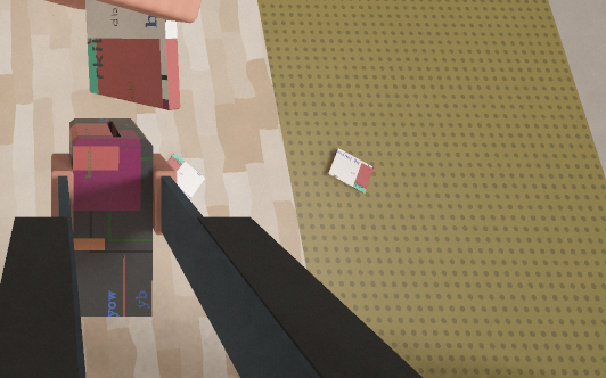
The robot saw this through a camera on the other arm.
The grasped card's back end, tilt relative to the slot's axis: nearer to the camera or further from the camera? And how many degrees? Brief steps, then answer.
If it were straight, the grasped card would be seen about 80° from end-on
It's seen about 80° from end-on
Its back end leans 80 - 80 = 0°
=> 0 deg
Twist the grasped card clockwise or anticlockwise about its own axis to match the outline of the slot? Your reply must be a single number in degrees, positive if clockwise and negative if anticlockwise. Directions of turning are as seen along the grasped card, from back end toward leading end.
25
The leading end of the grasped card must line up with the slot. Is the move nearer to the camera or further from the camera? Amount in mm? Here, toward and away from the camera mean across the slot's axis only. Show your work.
Leading end at [129, 99], slot at [112, 128]
Gap along the axis ≈ 26.0 mm
Pushed straight in, it lands at [128, 249]
Its miss has a component of 104.8 px nearer to the camera
Scale that way ≈ 1.18 px/mm
Offset = 104.8 / 1.18 = 88.8 mm
=> 88.8 mm further
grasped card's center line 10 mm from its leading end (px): [126, 41]
